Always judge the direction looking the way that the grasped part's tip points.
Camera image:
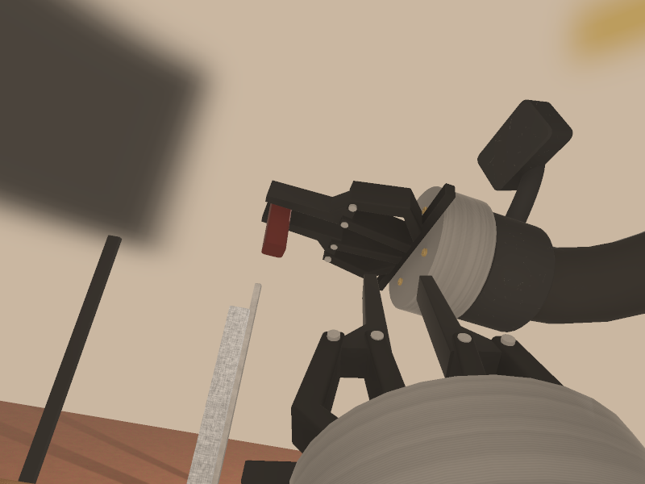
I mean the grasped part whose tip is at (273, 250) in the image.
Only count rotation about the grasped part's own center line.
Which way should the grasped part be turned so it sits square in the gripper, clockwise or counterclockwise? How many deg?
4.9° clockwise
